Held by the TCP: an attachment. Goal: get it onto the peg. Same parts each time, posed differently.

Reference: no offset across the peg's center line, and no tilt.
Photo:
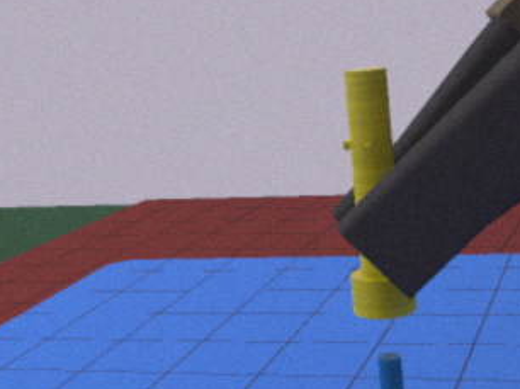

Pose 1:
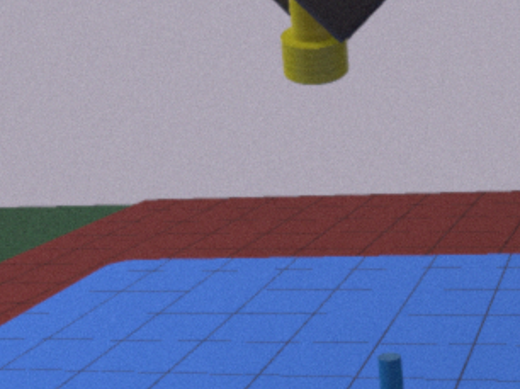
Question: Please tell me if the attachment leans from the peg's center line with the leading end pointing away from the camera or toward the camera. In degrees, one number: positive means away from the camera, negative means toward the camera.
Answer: +22

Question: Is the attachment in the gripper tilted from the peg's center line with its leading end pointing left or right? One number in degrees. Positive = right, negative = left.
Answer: -2

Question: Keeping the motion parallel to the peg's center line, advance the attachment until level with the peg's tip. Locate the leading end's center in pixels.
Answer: (342, 360)

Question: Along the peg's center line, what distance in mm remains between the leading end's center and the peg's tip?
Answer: 70 mm

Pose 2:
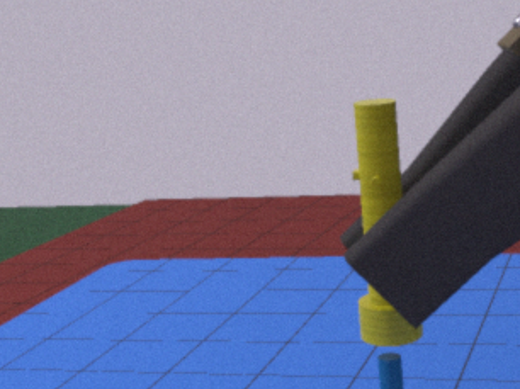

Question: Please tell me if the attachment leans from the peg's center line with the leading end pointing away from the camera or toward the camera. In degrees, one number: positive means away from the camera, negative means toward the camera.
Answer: +3

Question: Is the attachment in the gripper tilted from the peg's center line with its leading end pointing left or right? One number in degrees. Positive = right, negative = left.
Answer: 0

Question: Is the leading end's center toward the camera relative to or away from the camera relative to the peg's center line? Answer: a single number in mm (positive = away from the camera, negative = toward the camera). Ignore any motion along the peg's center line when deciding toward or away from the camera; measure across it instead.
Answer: +4

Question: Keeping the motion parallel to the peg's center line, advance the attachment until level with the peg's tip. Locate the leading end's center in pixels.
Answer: (393, 350)

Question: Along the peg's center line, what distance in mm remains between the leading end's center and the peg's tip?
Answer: 4 mm

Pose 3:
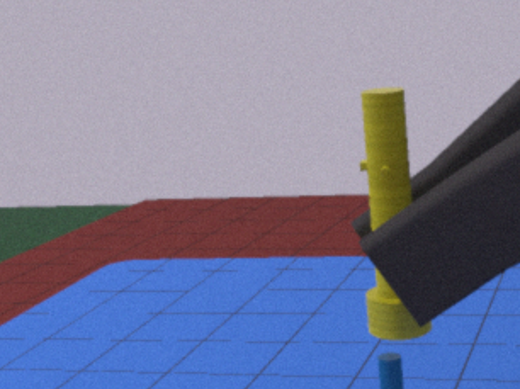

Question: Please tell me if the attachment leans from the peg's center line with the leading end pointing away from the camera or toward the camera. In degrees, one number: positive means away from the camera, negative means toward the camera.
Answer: +3

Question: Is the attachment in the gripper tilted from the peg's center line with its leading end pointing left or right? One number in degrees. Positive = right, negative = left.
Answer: 0

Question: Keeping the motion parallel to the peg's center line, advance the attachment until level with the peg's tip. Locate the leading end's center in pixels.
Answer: (402, 355)

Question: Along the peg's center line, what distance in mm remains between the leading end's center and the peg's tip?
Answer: 7 mm

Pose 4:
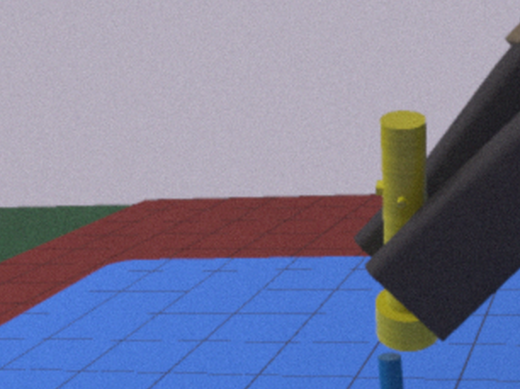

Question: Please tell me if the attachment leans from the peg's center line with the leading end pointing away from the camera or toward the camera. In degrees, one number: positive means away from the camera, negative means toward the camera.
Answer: +20

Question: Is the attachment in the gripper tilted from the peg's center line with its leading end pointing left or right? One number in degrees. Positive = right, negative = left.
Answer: -2

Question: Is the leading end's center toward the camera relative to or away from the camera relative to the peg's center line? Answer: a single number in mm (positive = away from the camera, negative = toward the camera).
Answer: +2

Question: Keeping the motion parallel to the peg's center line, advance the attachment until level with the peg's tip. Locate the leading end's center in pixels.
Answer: (409, 352)

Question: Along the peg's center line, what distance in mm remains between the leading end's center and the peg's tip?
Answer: 5 mm
